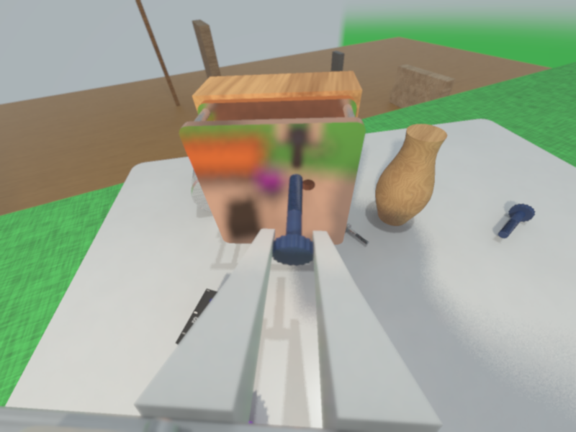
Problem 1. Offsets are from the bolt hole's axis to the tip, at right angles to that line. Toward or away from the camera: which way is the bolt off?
Toward the camera
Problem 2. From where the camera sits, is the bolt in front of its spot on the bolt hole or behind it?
in front
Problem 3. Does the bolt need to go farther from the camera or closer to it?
Farther from the camera, by 10.5 mm.
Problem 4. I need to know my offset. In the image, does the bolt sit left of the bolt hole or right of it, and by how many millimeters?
Left of it, 7.2 mm
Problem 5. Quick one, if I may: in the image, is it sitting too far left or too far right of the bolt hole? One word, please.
left
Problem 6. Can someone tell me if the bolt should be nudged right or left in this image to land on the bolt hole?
It should be nudged right.
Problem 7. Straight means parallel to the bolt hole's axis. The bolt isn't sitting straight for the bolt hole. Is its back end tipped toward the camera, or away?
Away
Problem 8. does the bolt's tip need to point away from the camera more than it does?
yes
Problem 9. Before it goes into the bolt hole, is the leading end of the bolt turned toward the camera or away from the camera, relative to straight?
toward
